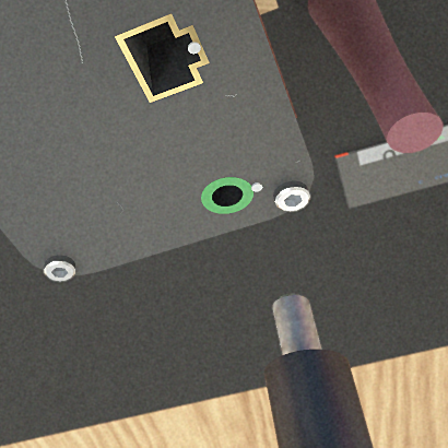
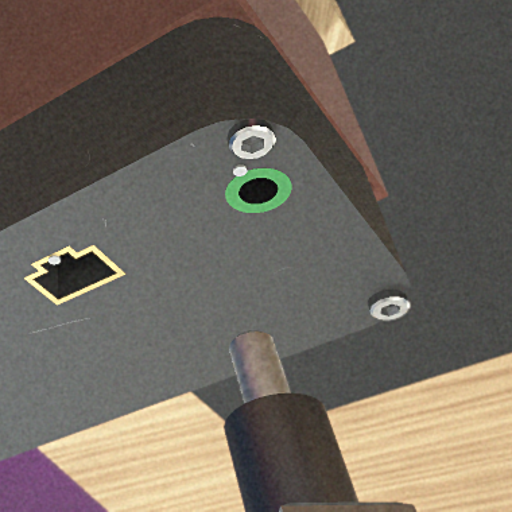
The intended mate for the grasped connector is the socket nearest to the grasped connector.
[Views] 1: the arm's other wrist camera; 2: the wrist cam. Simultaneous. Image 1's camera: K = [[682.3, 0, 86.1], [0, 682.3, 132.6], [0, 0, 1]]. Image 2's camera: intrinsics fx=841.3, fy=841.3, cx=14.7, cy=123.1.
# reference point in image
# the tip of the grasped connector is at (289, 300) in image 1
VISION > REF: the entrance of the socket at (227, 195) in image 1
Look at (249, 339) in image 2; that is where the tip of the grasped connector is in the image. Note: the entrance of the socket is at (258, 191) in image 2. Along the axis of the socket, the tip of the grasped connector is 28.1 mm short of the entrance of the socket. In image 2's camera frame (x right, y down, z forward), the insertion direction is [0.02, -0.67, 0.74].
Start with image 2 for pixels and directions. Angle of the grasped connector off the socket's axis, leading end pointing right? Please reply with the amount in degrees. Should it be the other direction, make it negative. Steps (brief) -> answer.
Leading end at (249, 339)
10 mm back along its center line: (272, 412)
If it were straight, that would be at (265, 413)
The difference has a component of 6.7 px right
At about 8.86 px/mm, that's 6.7 / 8.86 = 0.8 mm
Its tail end leans asin(0.8 / 10) = 5° that way, so its leading end points left
=> -5
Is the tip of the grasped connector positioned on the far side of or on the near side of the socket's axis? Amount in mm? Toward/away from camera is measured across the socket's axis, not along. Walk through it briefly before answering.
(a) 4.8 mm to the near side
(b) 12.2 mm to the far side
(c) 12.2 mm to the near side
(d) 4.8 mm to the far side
Image 2: leading end at (249, 339), socket at (258, 191)
Image 1: leading end at (289, 300), socket at (227, 195)
Let g be the gap along the axis, d the offset away from image 2's camera, and s the offset to the right in image 2
s ≈ -5.7 mm
In image 2 it looks 17.6 mm out along the axis: 0.74 g + 0.67 d + 0.02 s = 17.6
In image 1 it looks 5.7 mm across the axis (right is positive): -0.98 d - 0.18 s = 5.7
Solving: g = 28.3 mm, d = -4.8 mm
=> a
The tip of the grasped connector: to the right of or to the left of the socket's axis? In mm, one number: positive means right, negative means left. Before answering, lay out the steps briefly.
Leading end at (249, 339), socket at (258, 191)
Gap along the axis ≈ 28.1 mm
Pushed straight in, it lands at (214, 178)
Its miss has a component of 39.2 px left
Scale that way ≈ 6.83 px/mm
Offset = 39.2 / 6.83 = 5.7 mm
=> -5.7
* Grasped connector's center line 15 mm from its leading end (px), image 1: (312, 397)
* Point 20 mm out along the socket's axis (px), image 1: (246, 282)
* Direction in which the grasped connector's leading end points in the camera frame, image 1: [0.00, -0.71, 0.71]
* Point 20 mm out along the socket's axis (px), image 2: (286, 299)
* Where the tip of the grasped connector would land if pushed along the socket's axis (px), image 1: (254, 172)
